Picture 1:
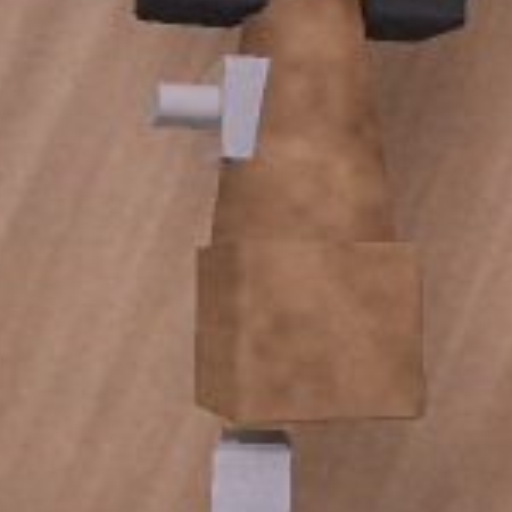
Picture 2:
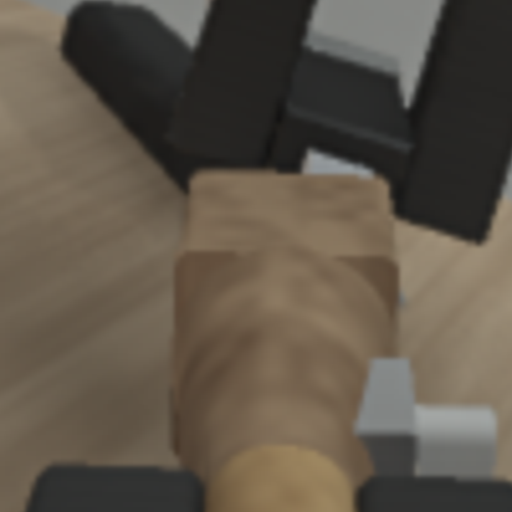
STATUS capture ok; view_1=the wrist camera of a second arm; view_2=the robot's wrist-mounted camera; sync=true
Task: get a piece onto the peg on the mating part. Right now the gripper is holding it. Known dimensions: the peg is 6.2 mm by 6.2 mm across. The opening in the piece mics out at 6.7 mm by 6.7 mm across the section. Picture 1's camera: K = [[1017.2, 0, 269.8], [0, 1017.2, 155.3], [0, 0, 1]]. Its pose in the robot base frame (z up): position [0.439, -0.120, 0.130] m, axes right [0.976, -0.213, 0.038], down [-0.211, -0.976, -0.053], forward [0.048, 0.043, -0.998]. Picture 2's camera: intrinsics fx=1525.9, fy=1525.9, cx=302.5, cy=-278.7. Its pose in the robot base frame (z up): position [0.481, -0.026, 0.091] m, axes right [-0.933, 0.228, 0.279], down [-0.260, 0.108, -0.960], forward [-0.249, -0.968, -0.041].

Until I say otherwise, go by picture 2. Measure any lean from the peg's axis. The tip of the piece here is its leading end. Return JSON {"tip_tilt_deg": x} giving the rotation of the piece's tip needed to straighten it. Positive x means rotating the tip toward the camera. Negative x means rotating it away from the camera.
{"tip_tilt_deg": -5}
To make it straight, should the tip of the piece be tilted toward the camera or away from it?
The tip should be tilted 5° away from the camera.
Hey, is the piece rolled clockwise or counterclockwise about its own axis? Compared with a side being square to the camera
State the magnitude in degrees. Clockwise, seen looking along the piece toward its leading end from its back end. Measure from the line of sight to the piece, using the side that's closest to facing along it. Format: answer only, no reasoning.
0°
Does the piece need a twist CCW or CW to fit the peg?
It needs a 16° twist CW.
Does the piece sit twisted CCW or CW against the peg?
It sits twisted 16° CCW.
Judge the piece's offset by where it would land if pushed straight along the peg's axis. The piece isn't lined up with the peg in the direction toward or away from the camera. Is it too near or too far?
Too near
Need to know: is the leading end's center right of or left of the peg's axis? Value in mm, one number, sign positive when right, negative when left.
-3.7
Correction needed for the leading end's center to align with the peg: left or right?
right
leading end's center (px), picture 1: (303, 411)
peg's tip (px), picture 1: (252, 435)
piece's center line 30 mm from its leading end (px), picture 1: (302, 54)
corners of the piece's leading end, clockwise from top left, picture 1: (191, 403), (356, 398), (430, 419), (236, 426)
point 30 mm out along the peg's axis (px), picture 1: (264, 75)
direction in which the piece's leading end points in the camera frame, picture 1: [0.00, 0.99, -0.13]
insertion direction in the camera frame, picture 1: [-0.03, 1.00, -0.05]
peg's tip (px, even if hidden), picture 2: (333, 279)
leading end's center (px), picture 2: (286, 265)
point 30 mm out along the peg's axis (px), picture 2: (342, 479)
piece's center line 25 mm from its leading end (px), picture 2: (281, 459)
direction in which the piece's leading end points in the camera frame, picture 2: [0.00, -0.12, 0.99]
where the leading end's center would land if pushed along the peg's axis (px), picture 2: (287, 254)
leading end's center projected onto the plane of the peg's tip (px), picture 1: (302, 439)
